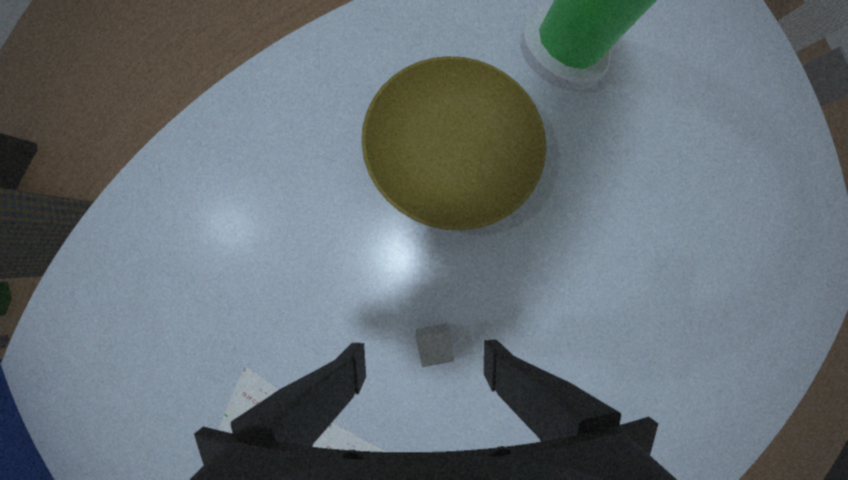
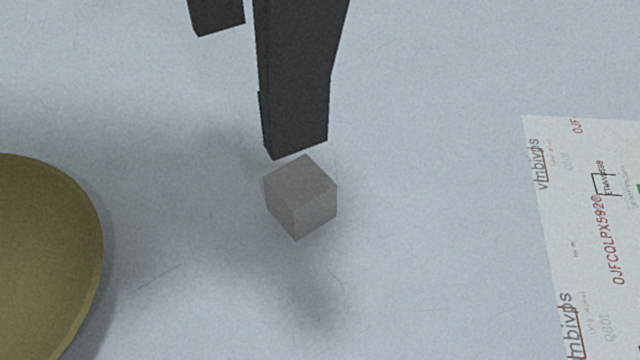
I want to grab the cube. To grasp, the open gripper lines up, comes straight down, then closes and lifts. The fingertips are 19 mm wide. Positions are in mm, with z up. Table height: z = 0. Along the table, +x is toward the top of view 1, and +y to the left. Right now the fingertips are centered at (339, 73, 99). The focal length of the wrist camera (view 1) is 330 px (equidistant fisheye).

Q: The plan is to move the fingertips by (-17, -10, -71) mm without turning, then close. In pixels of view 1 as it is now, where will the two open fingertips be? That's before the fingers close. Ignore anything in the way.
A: (395, 350) and (478, 348)

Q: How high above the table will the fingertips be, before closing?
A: 28 mm

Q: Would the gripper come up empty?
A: Yes
